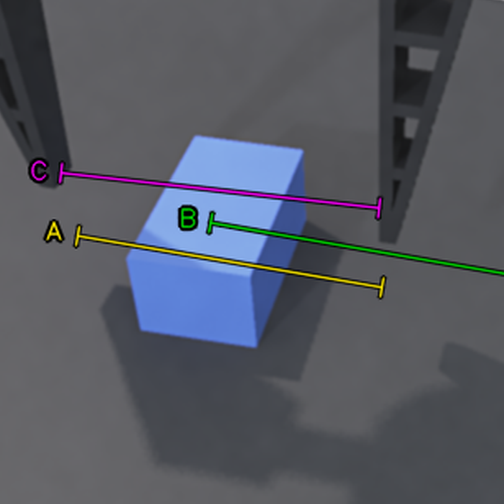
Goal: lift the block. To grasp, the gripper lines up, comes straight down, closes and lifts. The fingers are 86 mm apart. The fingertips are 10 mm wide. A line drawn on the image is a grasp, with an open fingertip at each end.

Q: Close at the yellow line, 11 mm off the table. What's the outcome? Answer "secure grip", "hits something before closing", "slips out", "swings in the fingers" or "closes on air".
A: secure grip
